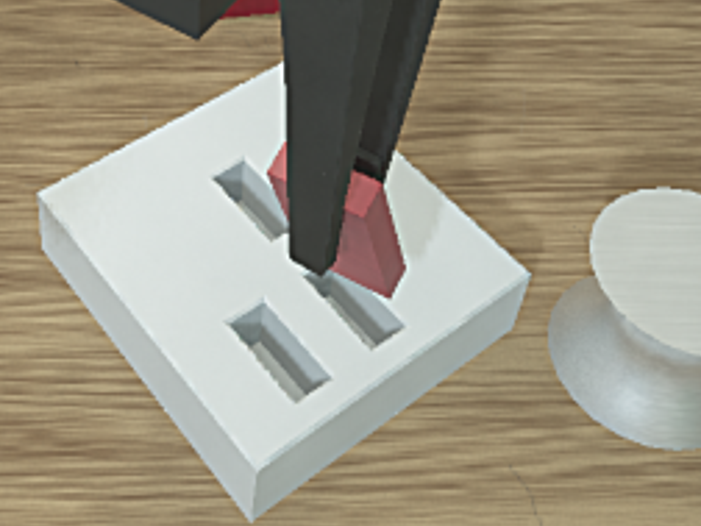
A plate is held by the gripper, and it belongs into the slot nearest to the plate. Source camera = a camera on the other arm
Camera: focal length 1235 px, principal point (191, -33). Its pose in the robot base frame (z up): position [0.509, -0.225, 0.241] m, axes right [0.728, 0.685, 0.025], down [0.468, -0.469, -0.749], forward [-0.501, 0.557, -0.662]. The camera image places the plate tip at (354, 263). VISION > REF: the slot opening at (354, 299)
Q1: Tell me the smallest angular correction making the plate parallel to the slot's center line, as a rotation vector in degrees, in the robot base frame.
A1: [-20, 2, 0]
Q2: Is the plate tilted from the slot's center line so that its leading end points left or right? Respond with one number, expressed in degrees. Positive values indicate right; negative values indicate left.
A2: 11
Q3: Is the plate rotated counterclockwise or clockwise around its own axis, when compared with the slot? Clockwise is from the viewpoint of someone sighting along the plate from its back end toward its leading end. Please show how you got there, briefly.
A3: Across its leading end, its midline runs from (346, 278) to (362, 247)
Matched to the slot, that would run from (341, 274) to (367, 251)
So it's rolled about 20° counterclockwise
=> counterclockwise
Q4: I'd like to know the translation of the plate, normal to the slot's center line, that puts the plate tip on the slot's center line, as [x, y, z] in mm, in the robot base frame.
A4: [-1.0, 4.5, 0.0]
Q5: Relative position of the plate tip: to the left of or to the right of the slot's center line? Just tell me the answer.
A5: left
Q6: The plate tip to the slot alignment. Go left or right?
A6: right
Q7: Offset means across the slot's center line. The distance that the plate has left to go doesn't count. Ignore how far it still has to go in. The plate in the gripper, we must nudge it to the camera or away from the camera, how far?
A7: Away from the camera, 4.4 mm.
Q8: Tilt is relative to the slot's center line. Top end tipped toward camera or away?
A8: toward
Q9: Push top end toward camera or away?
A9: away
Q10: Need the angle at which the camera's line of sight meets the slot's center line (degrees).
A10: 35
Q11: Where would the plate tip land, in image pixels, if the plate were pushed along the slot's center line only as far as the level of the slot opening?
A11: (344, 315)
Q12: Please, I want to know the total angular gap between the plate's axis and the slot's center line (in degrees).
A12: 20
